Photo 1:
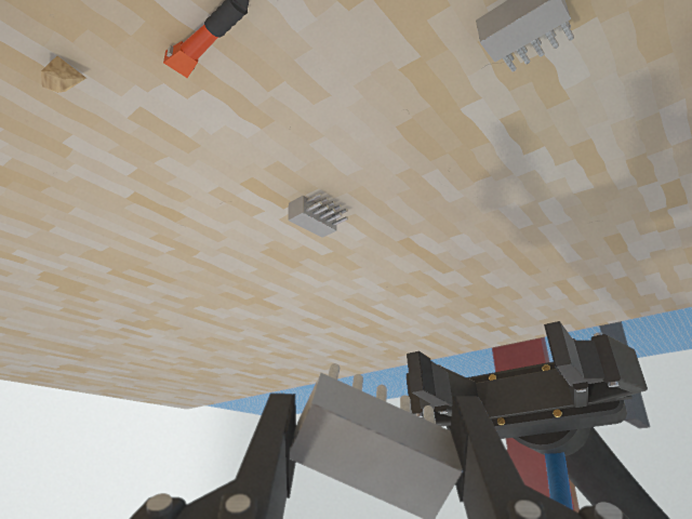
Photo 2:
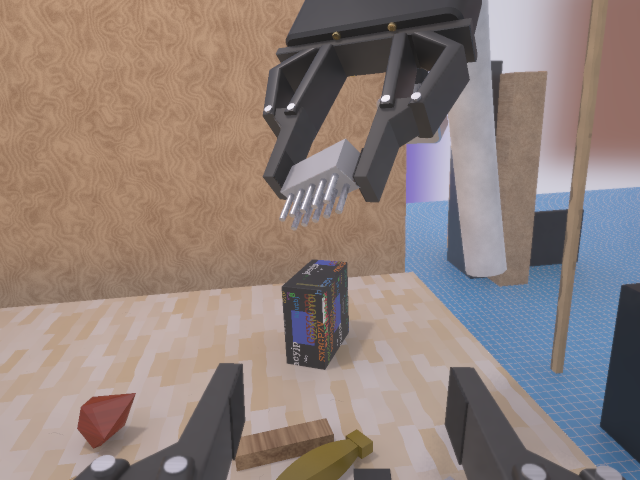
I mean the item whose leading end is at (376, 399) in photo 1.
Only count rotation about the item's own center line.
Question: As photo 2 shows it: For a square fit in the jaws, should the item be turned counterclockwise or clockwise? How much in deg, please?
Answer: clockwise, 24°
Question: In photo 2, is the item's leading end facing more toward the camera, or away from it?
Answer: toward
